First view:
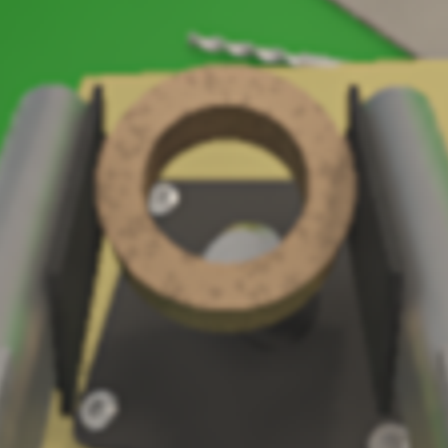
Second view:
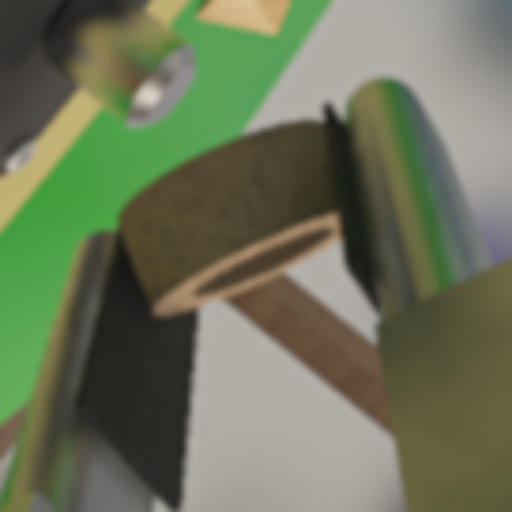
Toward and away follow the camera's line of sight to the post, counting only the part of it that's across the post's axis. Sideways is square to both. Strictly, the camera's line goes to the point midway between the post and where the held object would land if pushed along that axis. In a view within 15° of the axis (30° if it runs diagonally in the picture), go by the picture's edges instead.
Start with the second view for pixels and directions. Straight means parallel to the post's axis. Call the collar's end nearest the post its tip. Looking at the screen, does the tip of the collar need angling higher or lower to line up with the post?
Lower
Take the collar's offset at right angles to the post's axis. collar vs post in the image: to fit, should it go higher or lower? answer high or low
high
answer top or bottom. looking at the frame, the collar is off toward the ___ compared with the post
bottom
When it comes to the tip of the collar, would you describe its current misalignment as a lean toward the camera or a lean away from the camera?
Away
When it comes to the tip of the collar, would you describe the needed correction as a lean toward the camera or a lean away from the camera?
Toward
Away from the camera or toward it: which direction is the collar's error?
Away from the camera.
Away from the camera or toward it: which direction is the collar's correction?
Toward the camera.
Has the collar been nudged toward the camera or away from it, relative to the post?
Away from it
